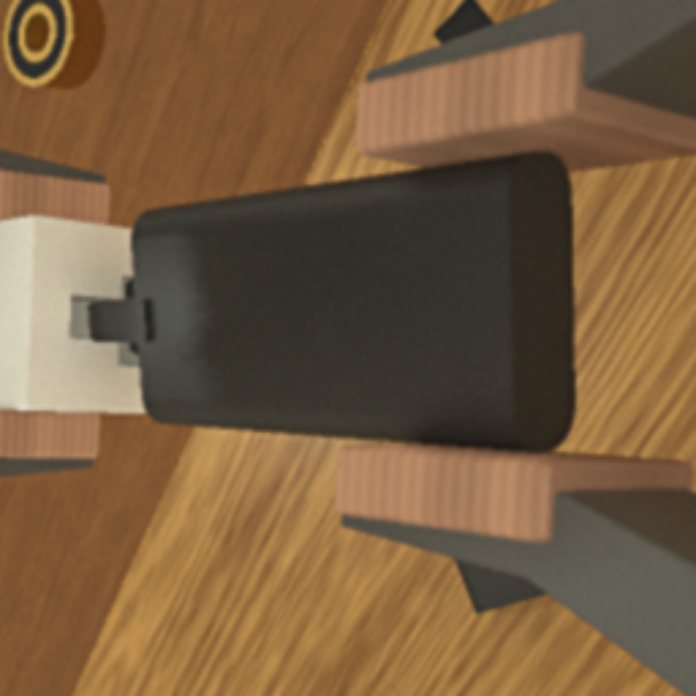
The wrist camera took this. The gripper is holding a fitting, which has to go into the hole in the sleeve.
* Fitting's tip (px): (115, 318)
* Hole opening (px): (106, 319)
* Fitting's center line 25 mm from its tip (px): (239, 314)
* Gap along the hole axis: 2 mm
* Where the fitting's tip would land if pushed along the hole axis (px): (107, 319)

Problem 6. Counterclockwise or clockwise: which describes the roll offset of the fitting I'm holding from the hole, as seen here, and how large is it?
Counterclockwise, 9°.

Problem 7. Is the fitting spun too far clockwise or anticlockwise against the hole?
anticlockwise
